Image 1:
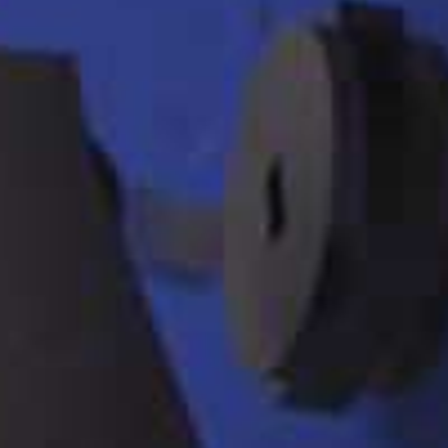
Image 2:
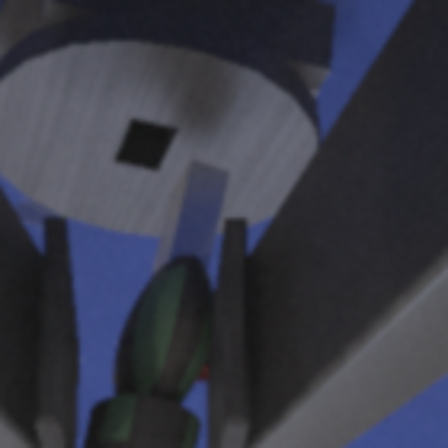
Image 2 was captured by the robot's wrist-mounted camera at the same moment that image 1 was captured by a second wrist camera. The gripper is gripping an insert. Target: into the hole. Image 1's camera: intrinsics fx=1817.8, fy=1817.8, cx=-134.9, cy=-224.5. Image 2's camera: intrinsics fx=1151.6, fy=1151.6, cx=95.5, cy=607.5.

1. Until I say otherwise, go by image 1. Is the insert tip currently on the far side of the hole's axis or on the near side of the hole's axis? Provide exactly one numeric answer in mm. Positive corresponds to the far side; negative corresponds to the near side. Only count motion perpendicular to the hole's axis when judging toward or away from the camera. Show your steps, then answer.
Image 1: tip at (214, 253), hole at (275, 201)
Image 2: tip at (200, 180), hole at (145, 145)
Let g be the gap along the axis, d the offset away from image 1's camera, and s the offset downward in image 1
s ≈ 5.5 mm
In image 1 it looks 4.9 mm out along the axis: 0.96 g + 0.28 d = 4.9
In image 2 it looks 5.5 mm across the axis (right is positive): 0.71 d + 0.71 s = 5.5
Solving: g = 4.4 mm, d = 2.2 mm
Answer: 2.2
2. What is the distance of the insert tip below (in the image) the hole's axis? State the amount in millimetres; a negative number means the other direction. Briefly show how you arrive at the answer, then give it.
Tip at (214, 253), hole at (275, 201)
Gap along the axis ≈ 4.4 mm
Pushed straight in, it lands at (262, 261)
Its miss has a component of 61.5 px toward the bottom of the picture
Scale that way ≈ 11.19 px/mm
Offset = 61.5 / 11.19 = 5.5 mm
Answer: 5.5
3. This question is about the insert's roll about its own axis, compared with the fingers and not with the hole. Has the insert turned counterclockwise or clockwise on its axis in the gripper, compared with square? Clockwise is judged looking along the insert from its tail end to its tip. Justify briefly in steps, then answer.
Across its tip, its midline runs from (213, 286) to (216, 221)
Square in the fingers, that would run from (216, 280) to (212, 227)
So it's rolled about 15° clockwise
Answer: Clockwise
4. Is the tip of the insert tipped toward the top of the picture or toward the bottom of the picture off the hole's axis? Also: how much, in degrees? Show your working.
Tip at (214, 253)
10 mm back along its center line: (111, 222)
If it were straight, that would be at (107, 236)
The difference has a component of 14.2 px toward the top of the picture
At about 11.2 px/mm, that's 14.2 / 11.2 = 1.3 mm
Its tail end leans asin(1.3 / 10) = 7° that way, so its tip points toward the bottom of the picture
Answer: Down, 7°
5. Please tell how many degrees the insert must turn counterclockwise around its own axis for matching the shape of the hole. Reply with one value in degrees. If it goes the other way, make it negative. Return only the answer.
2
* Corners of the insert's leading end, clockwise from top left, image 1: (224, 211), (220, 276), (205, 296), (209, 231)
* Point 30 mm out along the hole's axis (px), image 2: (111, 439)
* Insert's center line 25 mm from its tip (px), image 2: (142, 432)
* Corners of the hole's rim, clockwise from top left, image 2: (131, 117), (179, 128), (158, 172), (112, 161)
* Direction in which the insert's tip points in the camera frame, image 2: [0.22, -0.97, 0.12]
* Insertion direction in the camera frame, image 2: [0.11, -0.98, 0.19]
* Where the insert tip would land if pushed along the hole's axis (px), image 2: (204, 138)
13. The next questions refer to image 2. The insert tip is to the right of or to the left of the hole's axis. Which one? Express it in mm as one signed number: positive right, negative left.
5.6
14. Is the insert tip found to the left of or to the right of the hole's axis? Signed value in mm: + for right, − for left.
5.6
